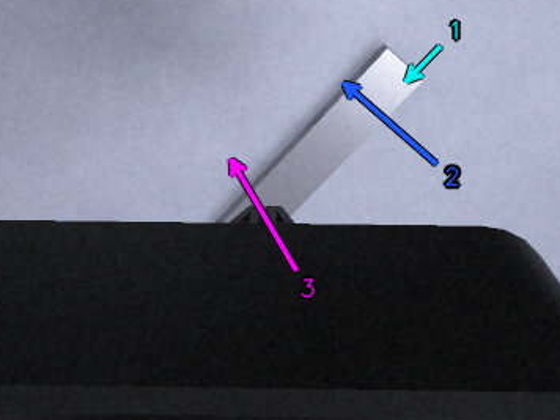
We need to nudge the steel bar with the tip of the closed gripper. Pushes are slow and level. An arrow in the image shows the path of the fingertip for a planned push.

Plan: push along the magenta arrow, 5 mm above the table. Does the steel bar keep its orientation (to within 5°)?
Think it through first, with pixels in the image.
The push goes from [295, 268] to [231, 160].
In the image, it goes mostly up.
The center of mass is at [305, 163].
The push's line passes left of the center of mass.
Pushing up, left of the center of mass, turns it clockwise.
Answer: No
